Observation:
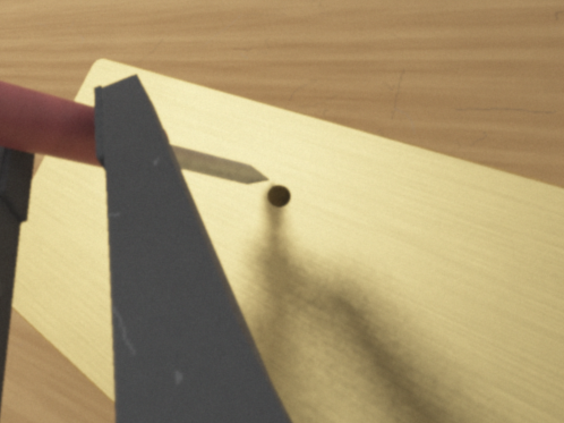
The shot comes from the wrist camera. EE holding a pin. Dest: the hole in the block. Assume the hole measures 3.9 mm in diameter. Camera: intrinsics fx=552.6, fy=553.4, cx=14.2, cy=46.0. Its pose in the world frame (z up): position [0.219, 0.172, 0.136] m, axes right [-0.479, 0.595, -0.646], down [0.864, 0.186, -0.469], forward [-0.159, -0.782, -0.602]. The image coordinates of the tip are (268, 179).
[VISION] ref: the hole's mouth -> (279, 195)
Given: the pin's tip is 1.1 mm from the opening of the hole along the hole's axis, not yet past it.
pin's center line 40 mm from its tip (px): (74, 131)
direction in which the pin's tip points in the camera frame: [0.86, 0.27, 0.43]
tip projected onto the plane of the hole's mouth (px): (270, 181)
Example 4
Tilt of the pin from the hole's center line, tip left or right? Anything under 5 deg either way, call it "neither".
right
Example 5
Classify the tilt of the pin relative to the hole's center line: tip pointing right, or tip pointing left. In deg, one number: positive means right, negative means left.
20
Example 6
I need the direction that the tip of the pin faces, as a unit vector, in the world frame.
[-0.25, 0.23, -0.94]
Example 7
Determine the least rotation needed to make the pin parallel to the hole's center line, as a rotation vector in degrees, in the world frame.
[-13, -15, 0]
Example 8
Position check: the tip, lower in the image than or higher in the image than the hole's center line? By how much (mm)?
higher, 3 mm
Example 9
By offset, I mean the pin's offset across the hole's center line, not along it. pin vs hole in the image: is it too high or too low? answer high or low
high
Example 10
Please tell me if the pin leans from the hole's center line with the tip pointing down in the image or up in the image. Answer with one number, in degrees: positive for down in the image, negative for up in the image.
-3
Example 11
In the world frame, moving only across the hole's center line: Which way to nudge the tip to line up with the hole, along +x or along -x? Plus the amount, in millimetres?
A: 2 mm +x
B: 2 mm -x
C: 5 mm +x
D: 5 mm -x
A
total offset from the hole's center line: 3 mm
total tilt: 20 deg
